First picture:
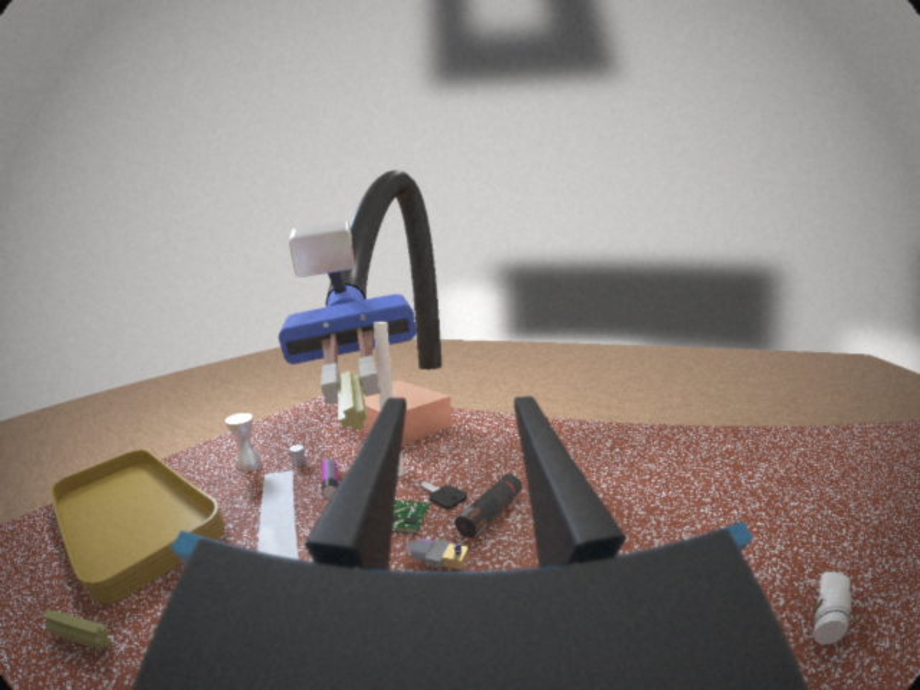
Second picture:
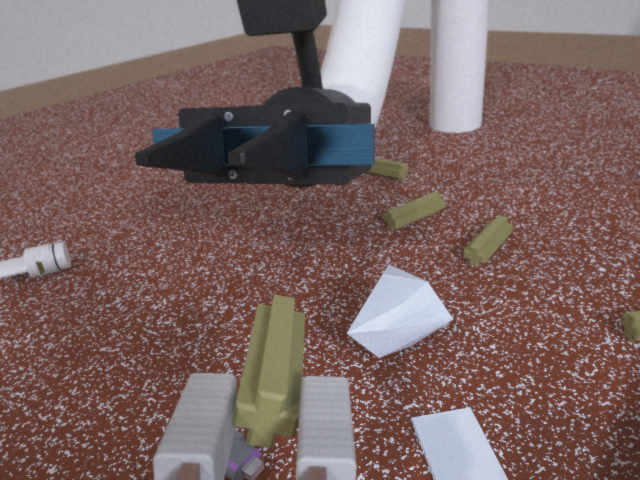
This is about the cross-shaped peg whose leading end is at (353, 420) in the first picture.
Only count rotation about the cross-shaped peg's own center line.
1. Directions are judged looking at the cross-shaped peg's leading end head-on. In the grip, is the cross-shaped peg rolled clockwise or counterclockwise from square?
Counterclockwise
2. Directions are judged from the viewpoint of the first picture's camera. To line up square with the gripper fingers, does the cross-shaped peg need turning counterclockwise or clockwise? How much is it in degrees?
12° clockwise
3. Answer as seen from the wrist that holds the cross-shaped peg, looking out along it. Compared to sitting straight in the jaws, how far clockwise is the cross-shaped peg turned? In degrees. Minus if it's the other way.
12
